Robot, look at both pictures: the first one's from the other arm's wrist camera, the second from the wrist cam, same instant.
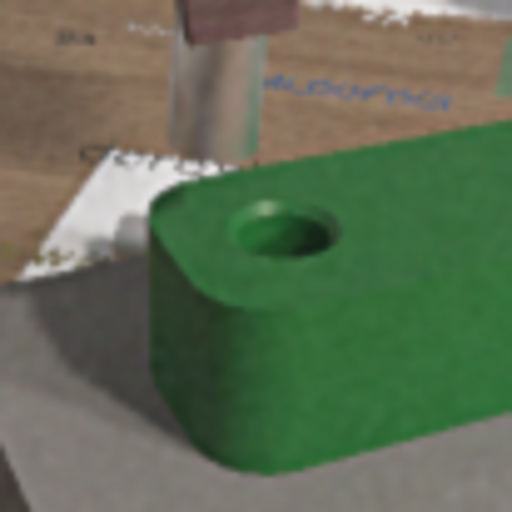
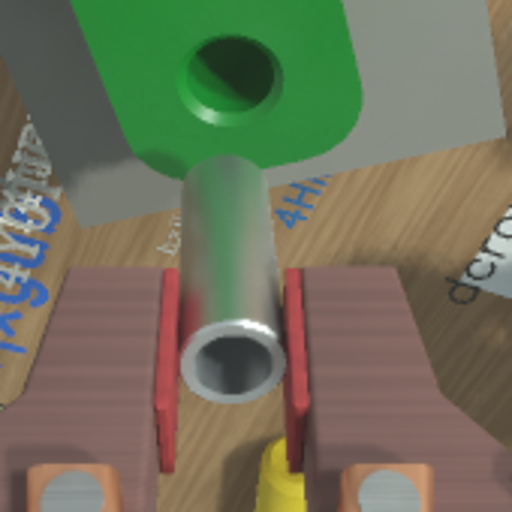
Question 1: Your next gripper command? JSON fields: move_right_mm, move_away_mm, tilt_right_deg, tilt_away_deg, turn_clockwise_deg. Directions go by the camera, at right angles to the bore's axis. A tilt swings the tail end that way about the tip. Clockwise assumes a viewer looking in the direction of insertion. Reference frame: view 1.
{"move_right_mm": 8.3, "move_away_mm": 0.6, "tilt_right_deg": -4, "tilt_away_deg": 2, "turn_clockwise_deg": 0}

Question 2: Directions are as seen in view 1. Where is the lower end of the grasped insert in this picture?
(212, 141)

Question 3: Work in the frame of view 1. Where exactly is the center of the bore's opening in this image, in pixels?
(284, 228)

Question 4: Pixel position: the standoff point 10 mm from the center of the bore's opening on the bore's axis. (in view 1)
(287, 151)

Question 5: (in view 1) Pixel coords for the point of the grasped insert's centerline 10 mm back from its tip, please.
(218, 58)

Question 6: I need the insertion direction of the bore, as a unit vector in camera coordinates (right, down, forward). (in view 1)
[-0.04, 0.85, 0.53]

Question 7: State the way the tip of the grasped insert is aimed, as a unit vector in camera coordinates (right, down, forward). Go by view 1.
[-0.10, 0.83, 0.55]

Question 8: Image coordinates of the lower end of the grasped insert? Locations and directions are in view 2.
(224, 191)

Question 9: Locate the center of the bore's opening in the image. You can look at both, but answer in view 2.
(230, 81)

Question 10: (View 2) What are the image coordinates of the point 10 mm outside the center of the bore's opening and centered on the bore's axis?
(229, 126)

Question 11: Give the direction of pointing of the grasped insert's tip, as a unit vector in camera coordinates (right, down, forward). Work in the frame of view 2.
[-0.04, -0.45, 0.89]

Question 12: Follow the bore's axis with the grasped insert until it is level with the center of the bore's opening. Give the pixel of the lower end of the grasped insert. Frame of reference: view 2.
(225, 136)

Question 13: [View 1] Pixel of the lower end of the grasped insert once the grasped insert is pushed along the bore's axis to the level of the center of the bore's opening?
(212, 229)

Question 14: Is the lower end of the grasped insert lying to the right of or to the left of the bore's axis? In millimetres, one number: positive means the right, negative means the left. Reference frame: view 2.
-0.5
